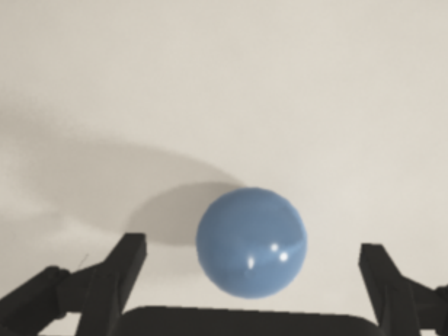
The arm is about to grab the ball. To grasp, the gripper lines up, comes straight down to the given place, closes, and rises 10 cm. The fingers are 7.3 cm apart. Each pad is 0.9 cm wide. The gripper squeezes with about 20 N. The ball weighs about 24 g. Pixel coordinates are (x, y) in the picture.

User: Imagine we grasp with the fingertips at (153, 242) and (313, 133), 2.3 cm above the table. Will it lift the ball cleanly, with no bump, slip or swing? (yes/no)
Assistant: no
